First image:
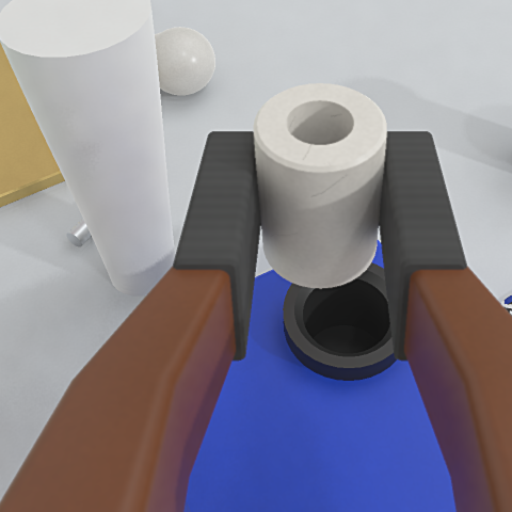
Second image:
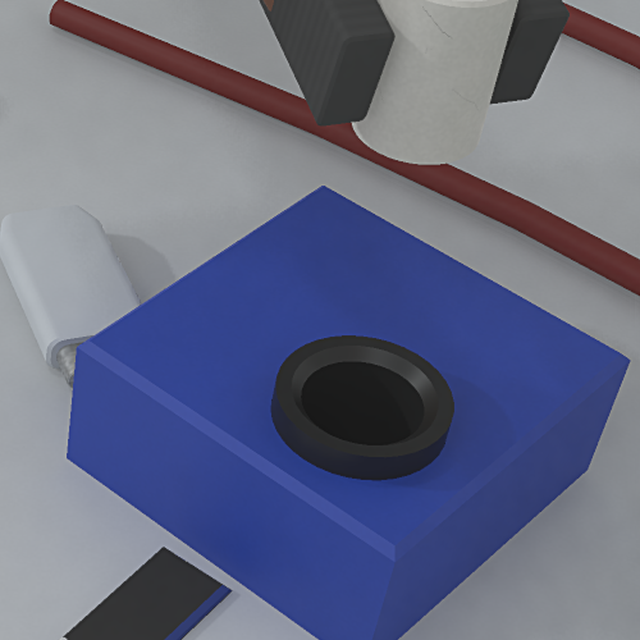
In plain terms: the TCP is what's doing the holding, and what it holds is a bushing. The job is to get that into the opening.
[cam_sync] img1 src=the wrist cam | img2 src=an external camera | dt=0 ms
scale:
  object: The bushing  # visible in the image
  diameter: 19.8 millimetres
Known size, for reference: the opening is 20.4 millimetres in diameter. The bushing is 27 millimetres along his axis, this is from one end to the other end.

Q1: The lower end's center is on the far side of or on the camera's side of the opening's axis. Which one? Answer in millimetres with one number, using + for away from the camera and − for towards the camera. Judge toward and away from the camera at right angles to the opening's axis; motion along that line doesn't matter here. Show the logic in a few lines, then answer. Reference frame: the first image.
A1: The first image: lower end at (319, 240), opening at (347, 309)
The second image: lower end at (415, 126), opening at (364, 394)
Let g be the gap along the axis, d the offset away from the first image's camera, and s the offset to the right in the first image
s ≈ -5.8 mm
In the first image it looks 11.2 mm out along the axis: 0.56 g + 0.83 d + 0.03 s = 11.2
In the second image it looks 41.9 mm out along the axis: 0.75 g - 0.57 d - 0.33 s = 41.9
Solving: g = 42.1 mm, d = -14.7 mm
So: -14.7
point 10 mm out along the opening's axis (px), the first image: (348, 282)
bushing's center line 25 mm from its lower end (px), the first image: (320, 133)
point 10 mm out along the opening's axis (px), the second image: (376, 349)
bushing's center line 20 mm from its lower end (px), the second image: (443, 12)
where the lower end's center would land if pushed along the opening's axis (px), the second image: (365, 332)
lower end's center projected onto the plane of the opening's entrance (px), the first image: (319, 367)
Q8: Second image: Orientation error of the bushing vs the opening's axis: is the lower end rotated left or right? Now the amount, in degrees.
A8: 0°
